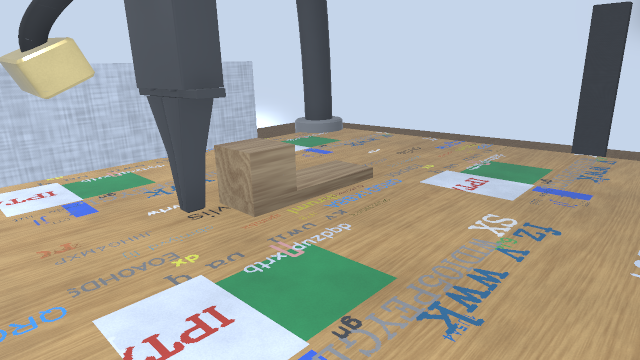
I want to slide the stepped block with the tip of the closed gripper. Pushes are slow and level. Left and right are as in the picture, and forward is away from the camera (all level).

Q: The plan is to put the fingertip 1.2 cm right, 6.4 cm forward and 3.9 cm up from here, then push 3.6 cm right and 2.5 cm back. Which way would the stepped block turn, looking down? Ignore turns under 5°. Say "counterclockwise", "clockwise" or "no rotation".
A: counterclockwise
